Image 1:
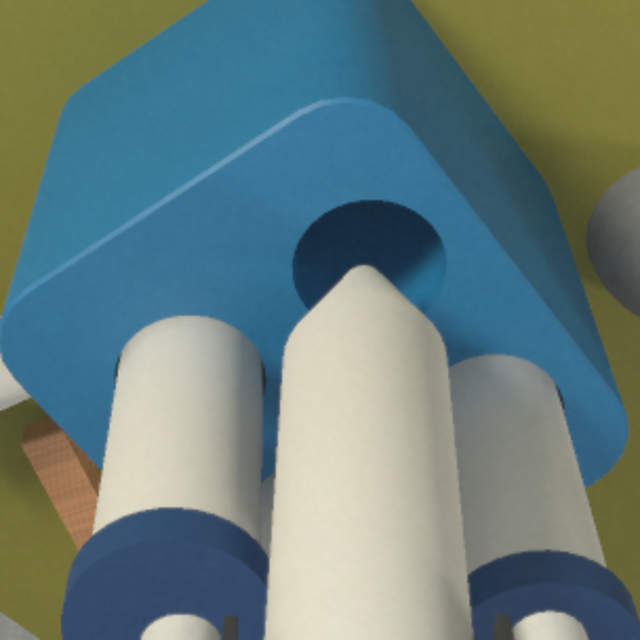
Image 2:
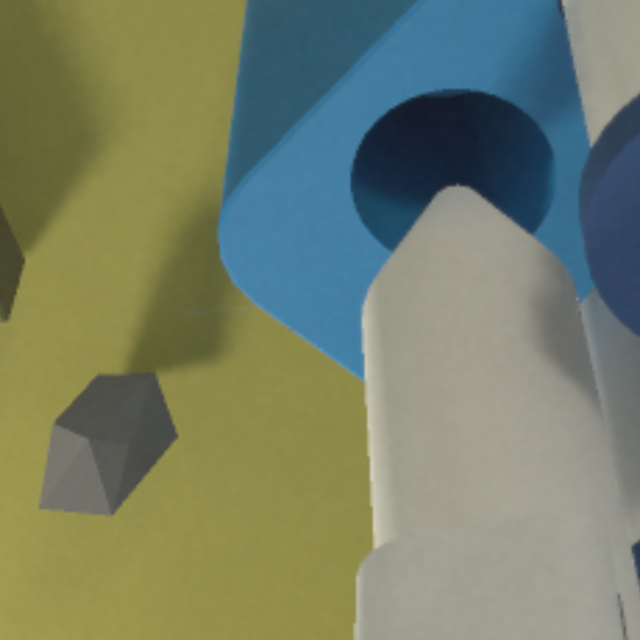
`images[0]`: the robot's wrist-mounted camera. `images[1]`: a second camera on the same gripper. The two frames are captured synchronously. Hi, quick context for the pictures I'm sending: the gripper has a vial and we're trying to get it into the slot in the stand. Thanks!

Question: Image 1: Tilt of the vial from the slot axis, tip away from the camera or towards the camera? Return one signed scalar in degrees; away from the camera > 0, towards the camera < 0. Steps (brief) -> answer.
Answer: If it were straight, the vial would be seen about 32° from end-on
It's seen about 33° from end-on
Its rear end leans 33 - 32 = 1° away from the camera, so its tip points towards the camera
So: -1
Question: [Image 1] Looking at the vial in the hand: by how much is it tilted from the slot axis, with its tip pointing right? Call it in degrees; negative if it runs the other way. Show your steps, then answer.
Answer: Tip at (364, 281)
50 mm back along its center line: (367, 542)
If it were straight, that would be at (388, 532)
The difference has a component of 22.4 px left
At about 9.34 px/mm, that's 22.4 / 9.34 = 2.4 mm
Its rear end leans asin(2.4 / 50) = 3° that way, so its tip points right
So: 3
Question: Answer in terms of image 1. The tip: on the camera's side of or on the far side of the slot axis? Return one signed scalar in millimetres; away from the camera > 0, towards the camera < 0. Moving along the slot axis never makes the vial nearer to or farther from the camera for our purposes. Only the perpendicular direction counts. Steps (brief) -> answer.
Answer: Image 1: tip at (364, 281), slot at (369, 268)
Image 2: tip at (456, 206), slot at (454, 180)
Let g be the gap along the axis, d the offset away from image 1's camera, and s the offset to the right in image 1
s ≈ -1.0 mm
In image 1 it looks 1.7 mm out along the axis: 0.52 g + 0.85 d = 1.7
In image 2 it looks 2.7 mm out along the axis: 0.51 g - 0.22 d - 0.83 s = 2.7
Solving: g = 3.6 mm, d = -0.2 mm
So: -0.2
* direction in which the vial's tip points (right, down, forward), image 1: [0.01, -0.40, 0.92]
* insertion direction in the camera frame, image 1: [-0.04, -0.37, 0.93]
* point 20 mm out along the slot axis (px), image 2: (462, 289)
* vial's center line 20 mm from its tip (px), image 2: (472, 326)
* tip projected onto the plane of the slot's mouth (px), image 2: (454, 188)
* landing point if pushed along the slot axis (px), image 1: (362, 267)
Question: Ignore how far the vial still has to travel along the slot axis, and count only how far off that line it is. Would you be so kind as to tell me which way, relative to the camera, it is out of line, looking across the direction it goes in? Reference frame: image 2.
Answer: Away from the camera
